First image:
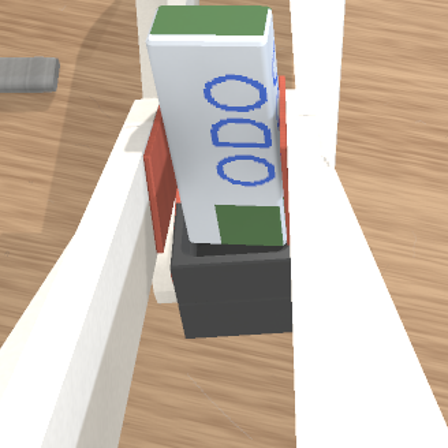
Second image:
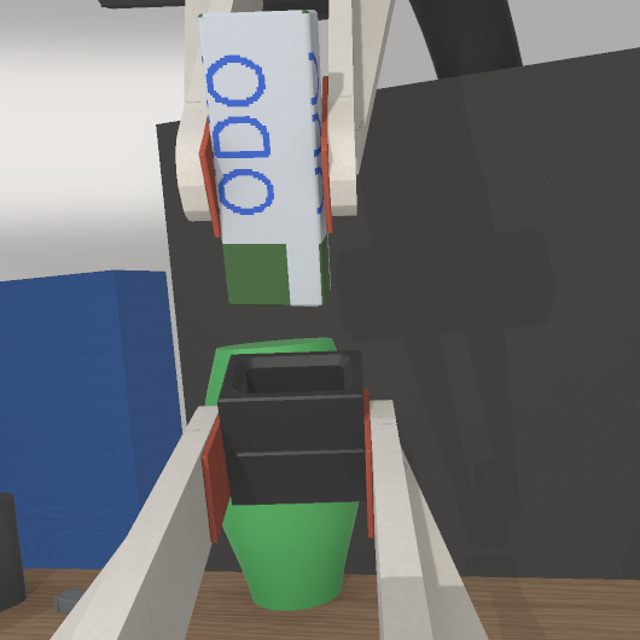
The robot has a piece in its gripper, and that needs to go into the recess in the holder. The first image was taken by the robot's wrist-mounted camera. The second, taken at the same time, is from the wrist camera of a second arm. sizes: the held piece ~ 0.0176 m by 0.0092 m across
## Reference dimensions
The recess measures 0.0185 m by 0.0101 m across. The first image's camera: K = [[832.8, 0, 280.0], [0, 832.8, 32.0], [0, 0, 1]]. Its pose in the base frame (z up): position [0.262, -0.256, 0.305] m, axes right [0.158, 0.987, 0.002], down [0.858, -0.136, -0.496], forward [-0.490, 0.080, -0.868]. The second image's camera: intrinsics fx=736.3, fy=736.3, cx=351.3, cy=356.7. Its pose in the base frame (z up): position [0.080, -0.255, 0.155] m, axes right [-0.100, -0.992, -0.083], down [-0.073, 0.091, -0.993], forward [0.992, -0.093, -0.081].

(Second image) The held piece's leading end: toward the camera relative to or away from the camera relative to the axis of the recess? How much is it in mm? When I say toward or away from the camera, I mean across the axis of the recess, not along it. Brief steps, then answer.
The second image: tip at [280, 297], recess at [293, 373]
The first image: tip at [240, 225], recess at [236, 229]
Let g be the gap along the axis, d the offset away from the second image's camera, and s the offset to the right in the second image
s ≈ -1.0 mm
In the second image it looks 14.0 mm out along the axis: 0.87 g + 0.5 d = 14.0
In the first image it looks 0.6 mm out along the axis: 0.66 g - 0.75 d + 0.01 s = 0.6
Solving: g = 11.0 mm, d = 8.9 mm
So: Away, 8.9 mm
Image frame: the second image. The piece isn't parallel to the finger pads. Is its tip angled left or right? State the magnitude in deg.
0°
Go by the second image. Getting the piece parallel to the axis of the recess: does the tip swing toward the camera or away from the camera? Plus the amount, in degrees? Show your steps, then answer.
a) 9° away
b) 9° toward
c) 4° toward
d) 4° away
If it were straight, the piece would be seen about 66° from end-on
It's seen about 70° from end-on
Its tail end leans 70 - 66 = 4° away from the camera, so its tip points toward the camera
So: d
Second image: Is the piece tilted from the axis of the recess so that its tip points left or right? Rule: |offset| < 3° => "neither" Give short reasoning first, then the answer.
Tip at [280, 297]
30 mm back along its center line: [267, 129]
If it were straight, that would be at [266, 131]
The difference has a component of 1.6 px right
At about 6.06 px/mm, that's 1.6 / 6.06 = 0.3 mm
Its tail end leans asin(0.3 / 30) = 1° that way, so its tip points left
So: neither
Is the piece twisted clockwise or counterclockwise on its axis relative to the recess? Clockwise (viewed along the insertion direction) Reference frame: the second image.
Clockwise
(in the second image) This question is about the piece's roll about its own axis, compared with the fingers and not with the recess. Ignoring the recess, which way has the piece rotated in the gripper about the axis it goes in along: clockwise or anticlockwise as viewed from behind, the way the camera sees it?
clockwise
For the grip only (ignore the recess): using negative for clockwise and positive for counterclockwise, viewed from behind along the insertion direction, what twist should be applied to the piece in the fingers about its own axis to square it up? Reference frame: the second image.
7°
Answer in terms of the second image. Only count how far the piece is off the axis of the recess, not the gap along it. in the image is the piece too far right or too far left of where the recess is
too far left
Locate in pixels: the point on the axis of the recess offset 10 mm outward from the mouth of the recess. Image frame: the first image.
[231, 194]
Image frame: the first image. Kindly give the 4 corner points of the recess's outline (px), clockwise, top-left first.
[191, 212], [281, 206], [283, 246], [188, 252]
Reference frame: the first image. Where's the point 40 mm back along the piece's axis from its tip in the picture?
[215, 62]
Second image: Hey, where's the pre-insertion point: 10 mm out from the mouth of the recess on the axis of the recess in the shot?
[288, 323]
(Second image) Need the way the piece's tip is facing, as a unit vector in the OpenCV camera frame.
[0.03, 0.90, 0.42]
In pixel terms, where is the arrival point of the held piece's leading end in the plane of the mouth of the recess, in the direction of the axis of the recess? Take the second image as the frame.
[285, 350]
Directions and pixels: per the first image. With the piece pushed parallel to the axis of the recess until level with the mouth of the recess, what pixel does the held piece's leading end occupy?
[245, 263]
